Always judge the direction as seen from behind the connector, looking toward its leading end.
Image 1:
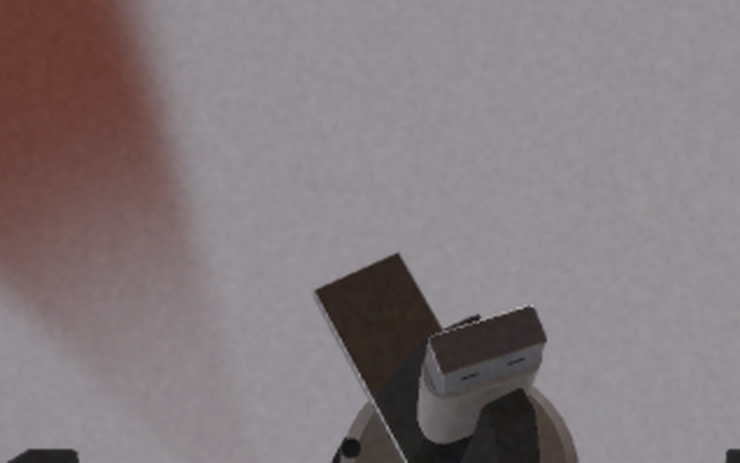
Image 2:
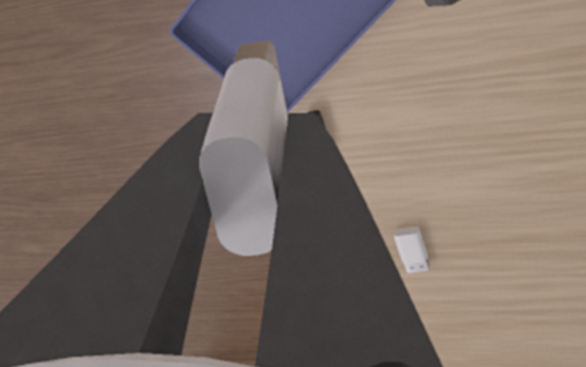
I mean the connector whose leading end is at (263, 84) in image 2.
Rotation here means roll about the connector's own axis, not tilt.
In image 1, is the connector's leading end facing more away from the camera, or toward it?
toward
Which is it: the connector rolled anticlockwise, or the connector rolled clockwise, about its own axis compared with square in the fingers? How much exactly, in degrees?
9° anticlockwise
